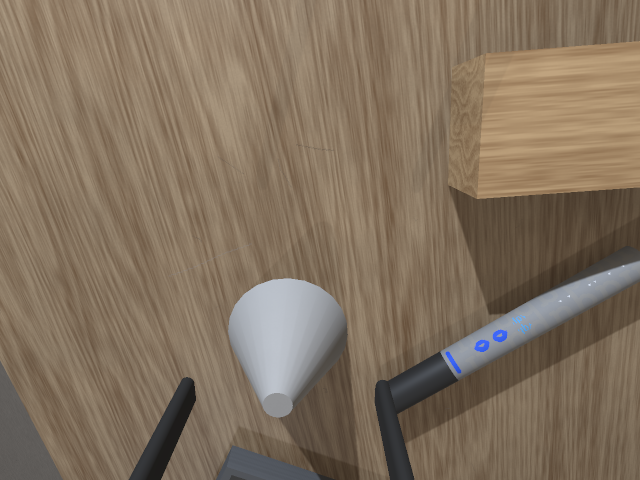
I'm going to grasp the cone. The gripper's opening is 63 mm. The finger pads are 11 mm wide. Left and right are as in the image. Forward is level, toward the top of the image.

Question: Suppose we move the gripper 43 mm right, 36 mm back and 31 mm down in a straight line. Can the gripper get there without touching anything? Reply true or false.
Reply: false
